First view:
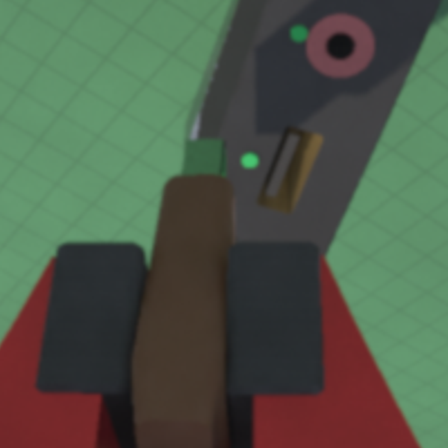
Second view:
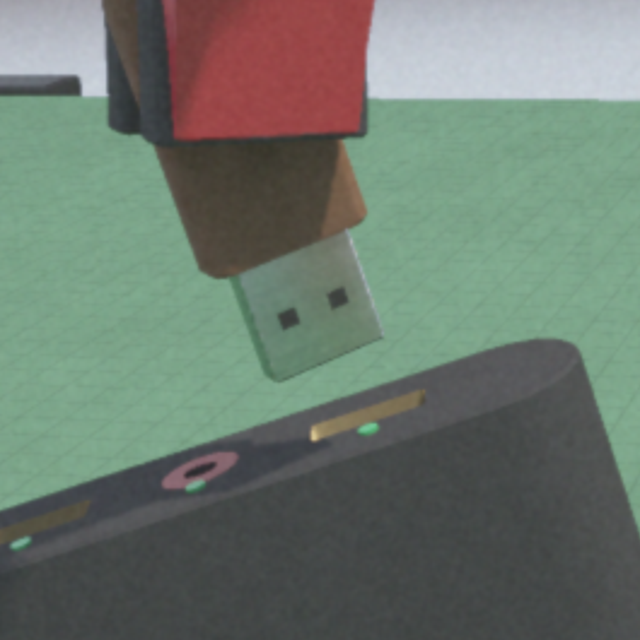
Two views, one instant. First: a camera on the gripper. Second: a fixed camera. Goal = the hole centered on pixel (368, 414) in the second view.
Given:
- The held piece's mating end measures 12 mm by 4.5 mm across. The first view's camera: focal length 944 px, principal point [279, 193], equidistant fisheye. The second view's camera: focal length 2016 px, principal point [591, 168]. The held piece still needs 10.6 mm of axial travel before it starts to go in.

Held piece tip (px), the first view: [207, 183]
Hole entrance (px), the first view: [289, 171]
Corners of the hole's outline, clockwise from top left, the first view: [286, 124], [324, 136], [291, 214], [254, 204]
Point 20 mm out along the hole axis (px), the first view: [292, 259]
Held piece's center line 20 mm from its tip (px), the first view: [196, 283]
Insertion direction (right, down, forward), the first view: [-0.01, -0.52, 0.86]
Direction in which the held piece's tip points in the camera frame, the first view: [-0.01, -0.52, 0.86]
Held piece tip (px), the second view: [325, 356]
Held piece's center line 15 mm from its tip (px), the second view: [275, 218]
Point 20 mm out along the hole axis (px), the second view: [307, 242]
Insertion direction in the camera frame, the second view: [0.29, 0.93, 0.22]
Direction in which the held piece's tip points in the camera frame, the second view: [0.29, 0.93, 0.22]
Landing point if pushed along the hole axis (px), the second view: [359, 451]
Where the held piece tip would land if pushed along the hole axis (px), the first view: [212, 141]

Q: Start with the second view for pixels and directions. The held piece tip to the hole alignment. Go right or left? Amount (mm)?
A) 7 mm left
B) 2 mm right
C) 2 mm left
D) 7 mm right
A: B

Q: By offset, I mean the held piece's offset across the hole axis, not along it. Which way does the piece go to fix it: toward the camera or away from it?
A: Away from the camera, 11 mm.

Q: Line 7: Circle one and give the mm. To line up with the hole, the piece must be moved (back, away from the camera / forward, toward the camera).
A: Back, away from the camera, 11 mm

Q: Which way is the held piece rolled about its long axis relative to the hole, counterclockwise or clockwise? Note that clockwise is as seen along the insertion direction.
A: Counterclockwise

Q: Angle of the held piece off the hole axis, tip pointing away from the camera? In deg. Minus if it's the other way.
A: 0

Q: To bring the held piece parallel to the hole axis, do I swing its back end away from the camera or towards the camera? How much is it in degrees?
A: 0°

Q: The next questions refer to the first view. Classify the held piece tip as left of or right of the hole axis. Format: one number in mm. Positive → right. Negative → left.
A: -10

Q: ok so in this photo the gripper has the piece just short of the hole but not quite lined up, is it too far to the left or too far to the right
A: too far to the left
